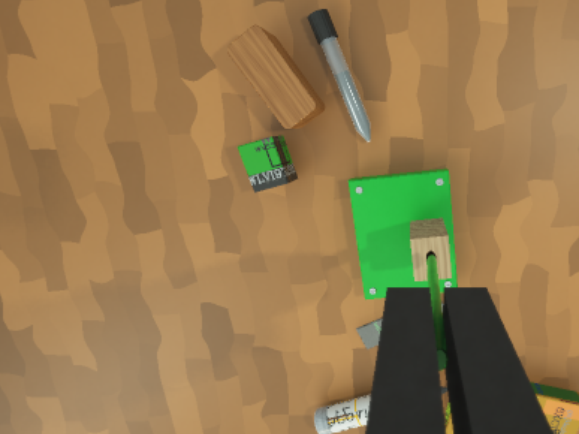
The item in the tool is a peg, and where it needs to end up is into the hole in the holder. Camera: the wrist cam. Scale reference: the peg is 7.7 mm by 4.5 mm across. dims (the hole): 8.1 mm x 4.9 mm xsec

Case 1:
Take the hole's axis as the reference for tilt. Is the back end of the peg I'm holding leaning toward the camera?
No.

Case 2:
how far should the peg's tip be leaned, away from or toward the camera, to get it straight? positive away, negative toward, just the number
+3°
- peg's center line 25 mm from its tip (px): (433, 286)
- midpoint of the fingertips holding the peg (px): (435, 318)
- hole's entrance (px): (431, 259)
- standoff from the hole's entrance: 8.8 mm
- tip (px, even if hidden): (431, 262)
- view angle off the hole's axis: 19 deg
